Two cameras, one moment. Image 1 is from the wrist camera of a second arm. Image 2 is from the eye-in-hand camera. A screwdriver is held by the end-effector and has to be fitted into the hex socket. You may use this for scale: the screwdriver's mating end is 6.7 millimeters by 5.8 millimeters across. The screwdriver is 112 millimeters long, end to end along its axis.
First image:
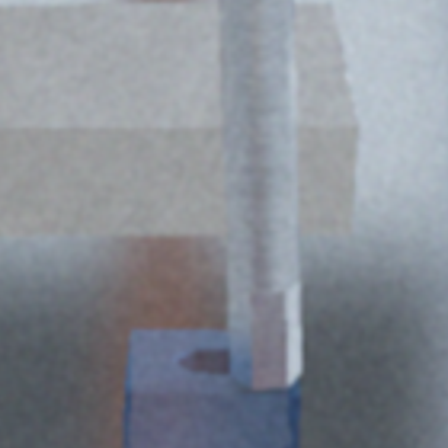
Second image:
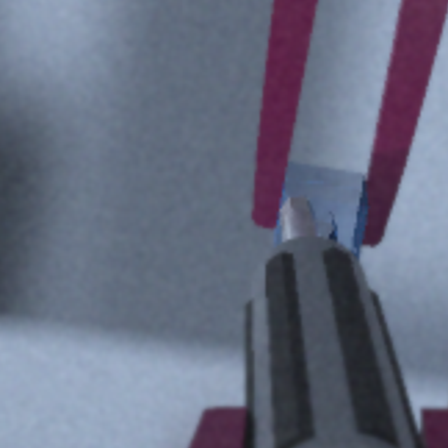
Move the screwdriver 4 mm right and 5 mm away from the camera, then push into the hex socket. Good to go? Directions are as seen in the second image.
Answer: Not yet. Swing the screwdriver's back end 4° left, pivoting on its tip. Roll it 6° clockwise, as seen from its back end. Then make that move, and push it straight in.
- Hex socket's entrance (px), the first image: (211, 359)
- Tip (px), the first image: (266, 378)
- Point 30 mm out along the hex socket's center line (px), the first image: (218, 61)
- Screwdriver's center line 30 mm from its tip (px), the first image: (257, 71)
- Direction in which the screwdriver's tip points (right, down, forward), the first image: [0.04, 0.97, 0.25]
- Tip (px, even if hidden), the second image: (297, 210)
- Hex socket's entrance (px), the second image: (319, 238)
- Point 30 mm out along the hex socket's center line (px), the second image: (319, 298)
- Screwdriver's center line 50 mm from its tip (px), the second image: (311, 308)
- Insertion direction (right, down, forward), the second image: [0.01, -0.23, 0.97]
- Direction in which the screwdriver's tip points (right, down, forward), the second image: [-0.05, -0.21, 0.98]
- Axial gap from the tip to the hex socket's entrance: 0 mm
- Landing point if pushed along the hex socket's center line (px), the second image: (297, 210)
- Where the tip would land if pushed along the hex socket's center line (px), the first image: (266, 381)
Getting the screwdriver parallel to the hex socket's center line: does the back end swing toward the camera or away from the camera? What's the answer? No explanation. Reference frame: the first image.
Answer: Away
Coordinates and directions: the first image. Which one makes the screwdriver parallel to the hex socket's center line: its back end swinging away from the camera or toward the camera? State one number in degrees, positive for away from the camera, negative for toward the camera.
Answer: 2
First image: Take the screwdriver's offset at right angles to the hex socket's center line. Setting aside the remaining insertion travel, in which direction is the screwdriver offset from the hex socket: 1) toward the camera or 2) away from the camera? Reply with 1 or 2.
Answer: 1
